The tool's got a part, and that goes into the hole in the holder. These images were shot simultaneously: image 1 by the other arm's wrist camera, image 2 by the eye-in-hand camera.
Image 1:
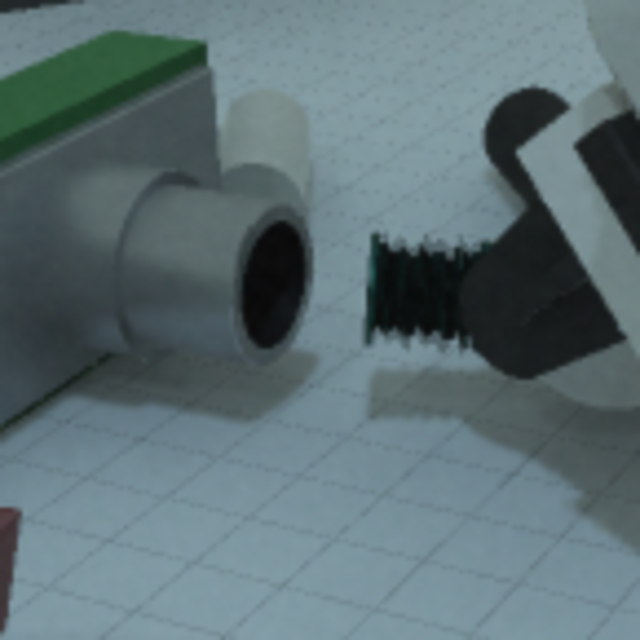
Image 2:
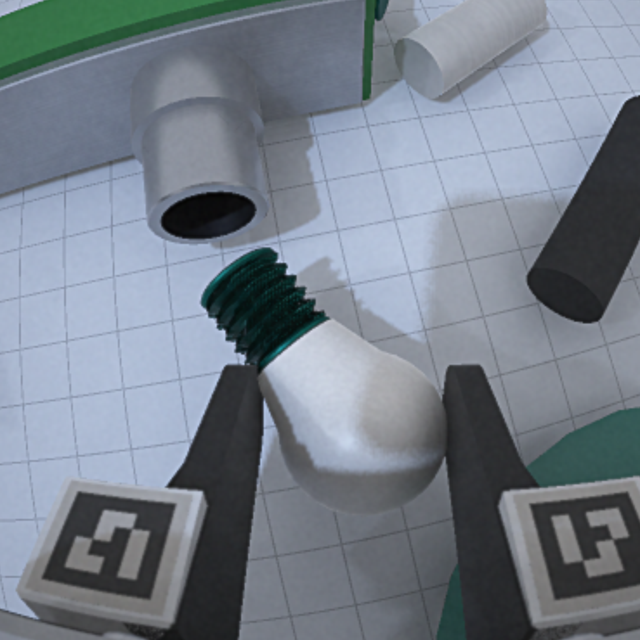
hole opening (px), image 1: (274, 285)
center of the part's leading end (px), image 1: (367, 289)
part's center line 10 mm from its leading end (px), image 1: (438, 294)
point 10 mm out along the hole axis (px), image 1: (336, 296)
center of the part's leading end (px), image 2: (236, 276)
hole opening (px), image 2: (208, 217)
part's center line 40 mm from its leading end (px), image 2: (381, 453)
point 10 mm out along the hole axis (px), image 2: (216, 265)
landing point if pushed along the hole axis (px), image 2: (225, 212)
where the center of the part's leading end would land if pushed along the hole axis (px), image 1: (286, 275)

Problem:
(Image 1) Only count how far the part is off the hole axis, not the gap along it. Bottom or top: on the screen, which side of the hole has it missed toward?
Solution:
top

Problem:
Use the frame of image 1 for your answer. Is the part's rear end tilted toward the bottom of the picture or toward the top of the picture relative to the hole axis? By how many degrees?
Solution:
up, 5.6°

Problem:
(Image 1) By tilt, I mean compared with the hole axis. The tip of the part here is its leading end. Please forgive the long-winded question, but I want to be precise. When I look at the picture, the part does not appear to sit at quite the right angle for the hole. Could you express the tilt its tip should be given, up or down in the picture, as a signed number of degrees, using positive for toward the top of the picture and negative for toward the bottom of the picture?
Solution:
+5.6°

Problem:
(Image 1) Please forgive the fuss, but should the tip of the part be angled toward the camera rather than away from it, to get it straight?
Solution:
No

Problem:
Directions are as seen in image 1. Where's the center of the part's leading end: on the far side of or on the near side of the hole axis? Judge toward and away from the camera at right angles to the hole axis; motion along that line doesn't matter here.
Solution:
far side

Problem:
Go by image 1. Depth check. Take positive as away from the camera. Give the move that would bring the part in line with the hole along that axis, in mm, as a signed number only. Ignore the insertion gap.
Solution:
-2.9

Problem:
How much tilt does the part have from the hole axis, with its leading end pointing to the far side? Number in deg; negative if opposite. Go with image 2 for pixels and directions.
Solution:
-2.1

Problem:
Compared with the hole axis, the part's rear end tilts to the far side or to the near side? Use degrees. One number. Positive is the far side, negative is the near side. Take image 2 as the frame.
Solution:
2.1
